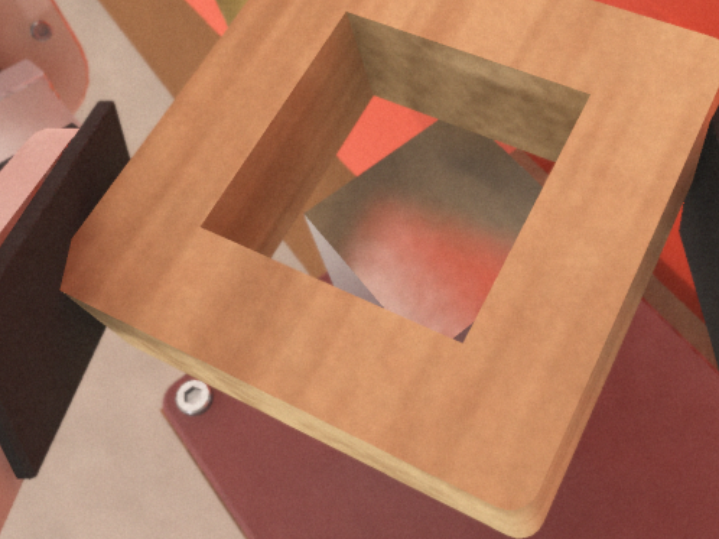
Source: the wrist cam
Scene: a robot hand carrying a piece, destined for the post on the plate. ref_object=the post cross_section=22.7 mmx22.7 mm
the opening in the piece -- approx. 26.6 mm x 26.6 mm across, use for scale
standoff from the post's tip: 4.4 mm
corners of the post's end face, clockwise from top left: [303, 213], [458, 105], [588, 231], [427, 358]
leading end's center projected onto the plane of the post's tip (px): [425, 250]
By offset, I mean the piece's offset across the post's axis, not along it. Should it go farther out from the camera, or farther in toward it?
Farther out from the camera, 3.1 mm.
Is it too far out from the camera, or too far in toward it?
Too far in toward the camera, 3.1 mm.
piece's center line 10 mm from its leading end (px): [406, 185]
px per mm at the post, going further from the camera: 7.8
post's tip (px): [444, 222]
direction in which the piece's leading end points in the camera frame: [0.10, 0.46, 0.88]
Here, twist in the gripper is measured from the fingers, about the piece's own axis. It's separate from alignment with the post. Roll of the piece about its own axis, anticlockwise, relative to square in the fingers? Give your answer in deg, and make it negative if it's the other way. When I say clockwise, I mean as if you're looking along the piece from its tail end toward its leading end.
-26
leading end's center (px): [421, 231]
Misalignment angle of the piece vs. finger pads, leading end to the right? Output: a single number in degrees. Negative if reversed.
5
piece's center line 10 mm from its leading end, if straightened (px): [412, 182]
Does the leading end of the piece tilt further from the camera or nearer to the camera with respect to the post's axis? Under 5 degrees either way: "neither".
neither
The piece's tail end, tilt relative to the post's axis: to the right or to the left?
left
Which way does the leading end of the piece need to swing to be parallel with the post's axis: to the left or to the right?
left
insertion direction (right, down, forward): [0.04, 0.49, 0.87]
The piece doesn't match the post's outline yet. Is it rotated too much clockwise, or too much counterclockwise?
It's rotated too much counterclockwise.
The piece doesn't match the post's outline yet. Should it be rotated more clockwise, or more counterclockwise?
It should be rotated more clockwise.
